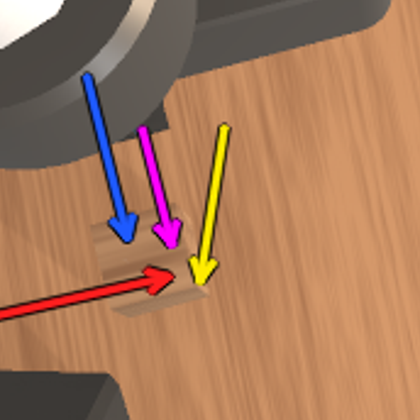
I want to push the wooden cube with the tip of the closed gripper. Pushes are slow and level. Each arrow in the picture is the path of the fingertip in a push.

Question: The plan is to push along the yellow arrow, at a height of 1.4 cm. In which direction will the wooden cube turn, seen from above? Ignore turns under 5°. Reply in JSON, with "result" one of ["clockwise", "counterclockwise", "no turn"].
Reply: {"result": "clockwise"}
